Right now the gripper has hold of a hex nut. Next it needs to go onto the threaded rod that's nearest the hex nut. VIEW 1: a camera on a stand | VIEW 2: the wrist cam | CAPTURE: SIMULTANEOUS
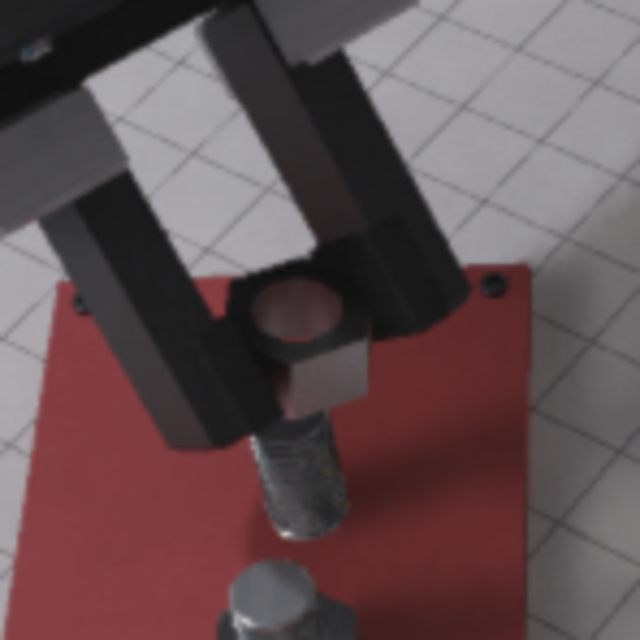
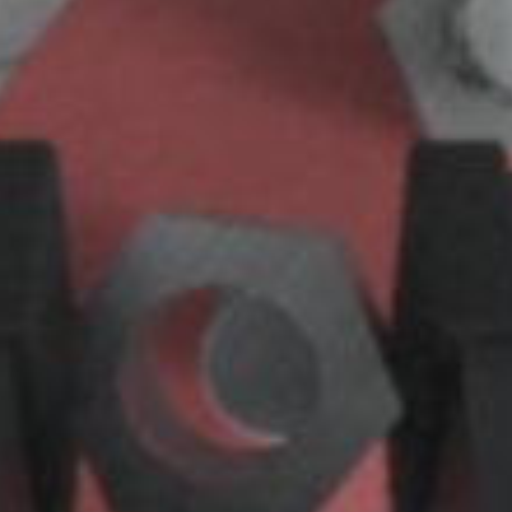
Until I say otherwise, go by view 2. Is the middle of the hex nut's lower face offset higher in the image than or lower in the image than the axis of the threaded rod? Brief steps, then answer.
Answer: Leading end at (244, 358), threaded rod at (281, 365)
Gap along the axis ≈ 9.0 mm
Pushed straight on, it lands at (244, 341)
Its miss has a component of 23.3 px up in the image
Scale that way ≈ 13.62 px/mm
Offset = 23.3 / 13.62 = 1.7 mm
Answer: higher
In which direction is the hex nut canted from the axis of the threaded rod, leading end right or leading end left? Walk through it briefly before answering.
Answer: Leading end at (244, 358)
10 mm back along its center line: (219, 383)
If it were straight, that would be at (242, 381)
The difference has a component of 23.5 px left
At about 16.72 px/mm, that's 23.5 / 16.72 = 1.4 mm
Its back end leans asin(1.4 / 10) = 8° that way, so its leading end points right
Answer: right
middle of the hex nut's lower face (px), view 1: (299, 366)
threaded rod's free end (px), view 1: (286, 411)
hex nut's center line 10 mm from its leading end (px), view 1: (296, 310)
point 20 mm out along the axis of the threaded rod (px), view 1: (264, 312)
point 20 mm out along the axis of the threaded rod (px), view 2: (286, 411)
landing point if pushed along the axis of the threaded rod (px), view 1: (308, 409)
